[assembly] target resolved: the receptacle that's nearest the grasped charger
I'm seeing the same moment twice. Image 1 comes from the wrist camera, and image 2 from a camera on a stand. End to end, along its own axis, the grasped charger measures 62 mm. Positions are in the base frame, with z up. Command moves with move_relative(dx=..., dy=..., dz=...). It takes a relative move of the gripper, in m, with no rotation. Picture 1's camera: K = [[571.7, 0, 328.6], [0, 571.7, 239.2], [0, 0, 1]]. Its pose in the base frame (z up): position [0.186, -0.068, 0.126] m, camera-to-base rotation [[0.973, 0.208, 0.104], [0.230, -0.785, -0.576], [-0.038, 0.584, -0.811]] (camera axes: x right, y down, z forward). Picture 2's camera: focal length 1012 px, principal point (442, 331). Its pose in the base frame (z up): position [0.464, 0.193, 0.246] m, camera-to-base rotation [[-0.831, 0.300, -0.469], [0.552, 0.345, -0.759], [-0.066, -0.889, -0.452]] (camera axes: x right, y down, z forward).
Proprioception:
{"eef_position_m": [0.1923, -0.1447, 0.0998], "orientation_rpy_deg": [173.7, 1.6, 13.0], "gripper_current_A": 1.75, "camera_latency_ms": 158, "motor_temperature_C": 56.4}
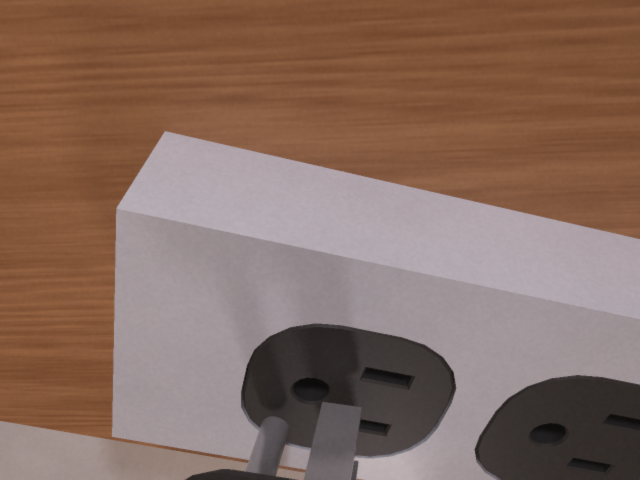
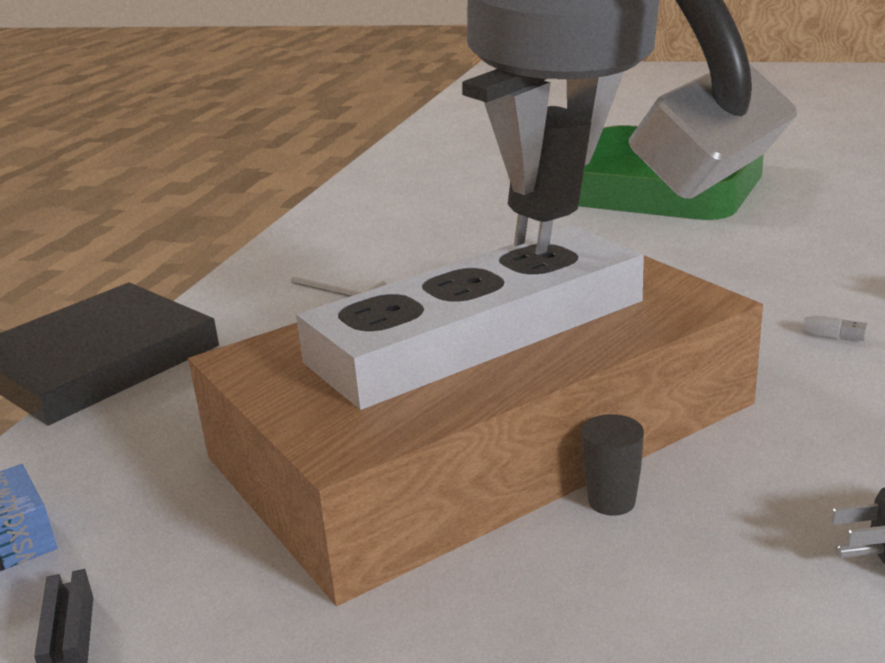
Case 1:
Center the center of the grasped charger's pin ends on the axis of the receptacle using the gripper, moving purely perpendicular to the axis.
move_relative(dx=0.0044, dy=0.0065, dz=0.0000)
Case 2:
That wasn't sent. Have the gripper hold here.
move_relative(dx=0.0000, dy=0.0000, dz=0.0000)
